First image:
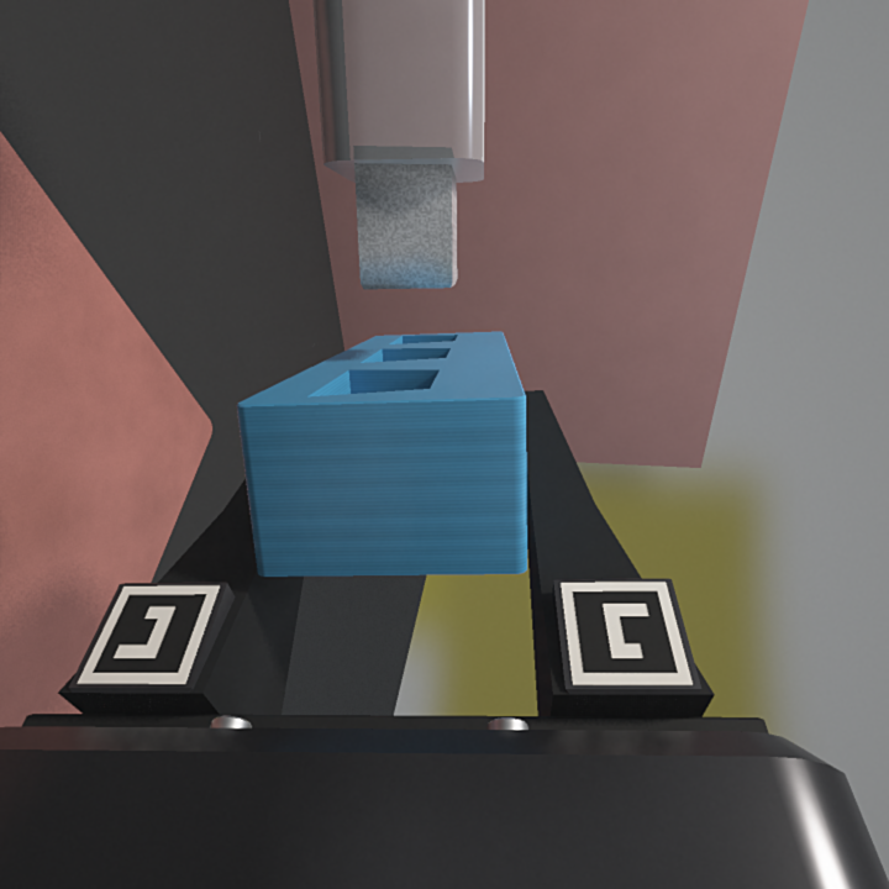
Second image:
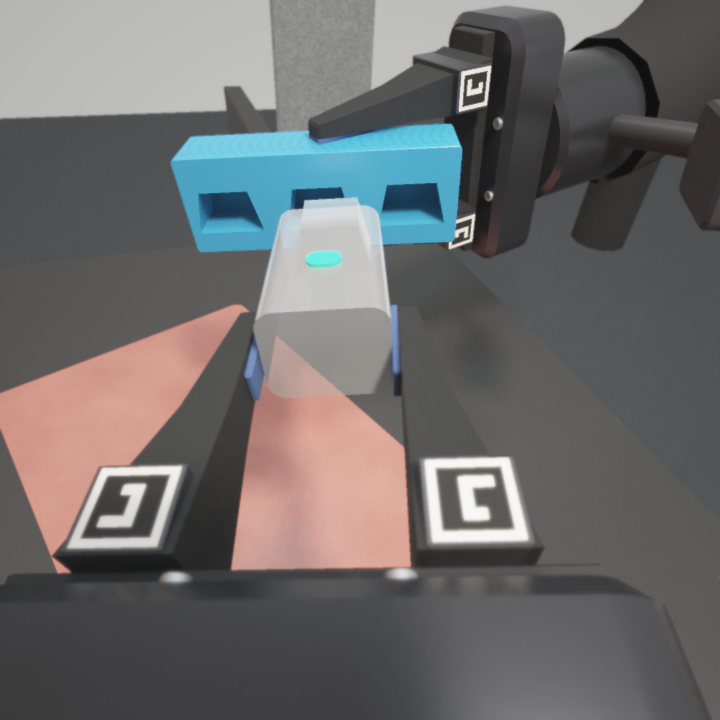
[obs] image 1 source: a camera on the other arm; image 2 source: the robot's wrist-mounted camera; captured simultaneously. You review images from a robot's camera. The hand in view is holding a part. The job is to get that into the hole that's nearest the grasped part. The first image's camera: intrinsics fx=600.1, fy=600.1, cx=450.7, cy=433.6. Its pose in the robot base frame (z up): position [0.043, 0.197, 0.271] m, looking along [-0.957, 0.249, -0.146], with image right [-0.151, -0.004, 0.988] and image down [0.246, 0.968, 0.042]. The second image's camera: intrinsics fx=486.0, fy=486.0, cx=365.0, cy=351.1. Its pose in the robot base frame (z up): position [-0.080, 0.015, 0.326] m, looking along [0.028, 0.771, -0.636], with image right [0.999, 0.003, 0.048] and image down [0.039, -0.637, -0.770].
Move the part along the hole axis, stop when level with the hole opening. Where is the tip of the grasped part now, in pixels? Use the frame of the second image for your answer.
[335, 202]
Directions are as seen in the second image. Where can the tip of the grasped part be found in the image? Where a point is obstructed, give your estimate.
[333, 219]
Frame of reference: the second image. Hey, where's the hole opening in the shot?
[319, 208]
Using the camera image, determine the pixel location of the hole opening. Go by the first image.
[410, 353]
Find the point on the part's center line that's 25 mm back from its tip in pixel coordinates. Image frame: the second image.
[331, 250]
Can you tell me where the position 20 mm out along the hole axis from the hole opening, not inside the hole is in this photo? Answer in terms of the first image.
[405, 266]
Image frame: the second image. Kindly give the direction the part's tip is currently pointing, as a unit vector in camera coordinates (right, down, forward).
[-0.03, -0.65, 0.76]
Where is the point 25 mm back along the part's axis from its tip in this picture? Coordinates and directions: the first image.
[410, 161]
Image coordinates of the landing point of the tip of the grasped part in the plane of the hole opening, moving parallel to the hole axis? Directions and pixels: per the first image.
[417, 357]
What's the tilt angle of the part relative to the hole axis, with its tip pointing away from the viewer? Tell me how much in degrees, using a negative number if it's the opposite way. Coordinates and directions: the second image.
2
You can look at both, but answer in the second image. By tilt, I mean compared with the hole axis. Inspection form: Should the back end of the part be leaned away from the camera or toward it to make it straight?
The back end should be leaned 2° away from the camera.
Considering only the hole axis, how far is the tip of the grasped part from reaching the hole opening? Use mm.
15.5 mm
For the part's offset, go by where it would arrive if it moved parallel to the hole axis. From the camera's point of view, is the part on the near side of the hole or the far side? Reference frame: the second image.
The near side.
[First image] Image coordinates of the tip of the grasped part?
[414, 286]
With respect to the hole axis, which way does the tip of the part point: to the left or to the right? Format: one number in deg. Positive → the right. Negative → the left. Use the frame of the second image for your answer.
-2
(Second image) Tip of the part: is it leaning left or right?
Left.
